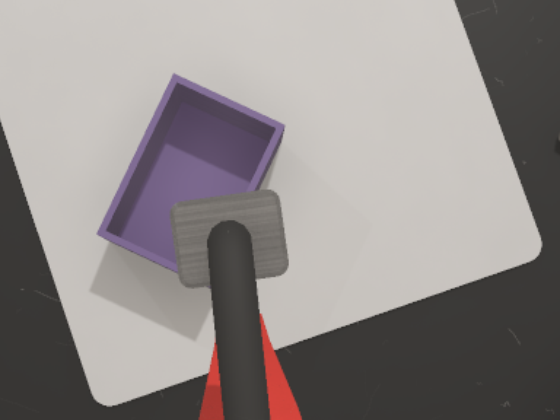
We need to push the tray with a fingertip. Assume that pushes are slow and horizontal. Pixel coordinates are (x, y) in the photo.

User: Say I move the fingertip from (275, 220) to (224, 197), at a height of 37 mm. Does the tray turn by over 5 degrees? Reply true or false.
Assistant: false
